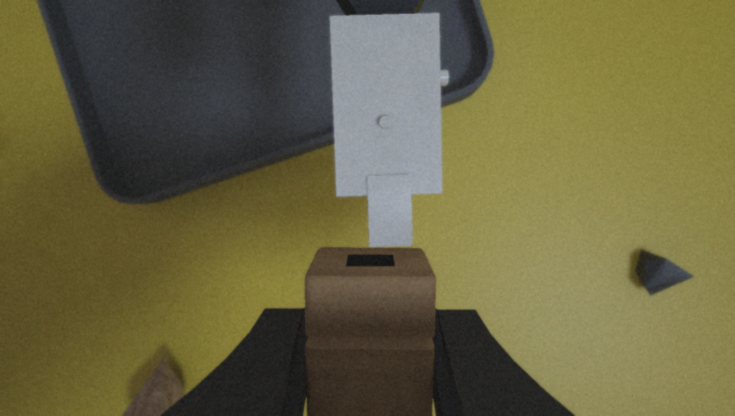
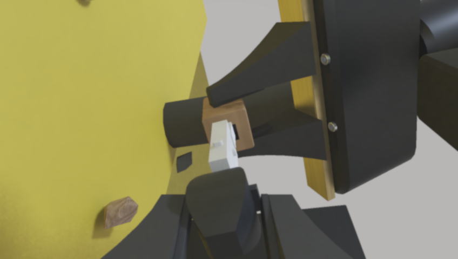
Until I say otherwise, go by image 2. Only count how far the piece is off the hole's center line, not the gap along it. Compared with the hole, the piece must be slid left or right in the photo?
Right
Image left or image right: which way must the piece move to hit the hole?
Image right
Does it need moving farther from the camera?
Yes.
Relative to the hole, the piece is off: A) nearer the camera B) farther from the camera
A
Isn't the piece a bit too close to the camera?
Yes
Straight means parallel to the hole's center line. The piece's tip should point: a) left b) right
a
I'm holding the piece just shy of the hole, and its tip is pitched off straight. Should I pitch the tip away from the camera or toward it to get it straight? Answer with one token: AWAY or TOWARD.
AWAY
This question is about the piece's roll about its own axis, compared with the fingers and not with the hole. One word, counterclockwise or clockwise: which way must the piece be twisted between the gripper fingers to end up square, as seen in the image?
clockwise
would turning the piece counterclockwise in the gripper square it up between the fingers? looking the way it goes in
no
